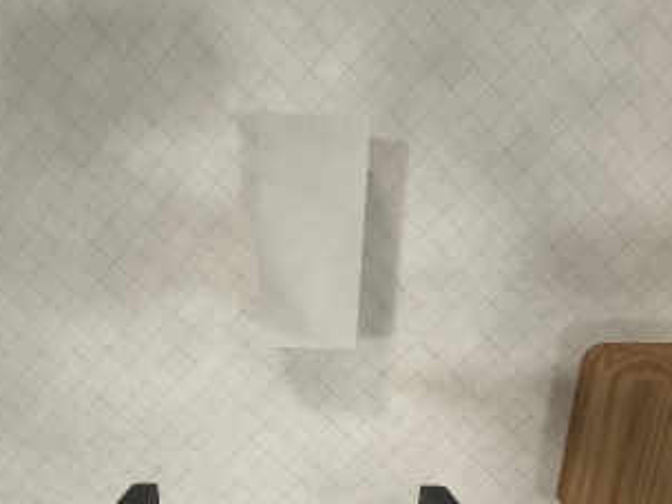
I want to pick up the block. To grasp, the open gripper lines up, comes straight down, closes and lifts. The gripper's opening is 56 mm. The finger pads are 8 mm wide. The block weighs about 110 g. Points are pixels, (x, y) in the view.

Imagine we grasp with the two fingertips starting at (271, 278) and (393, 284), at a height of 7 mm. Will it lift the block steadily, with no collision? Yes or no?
No
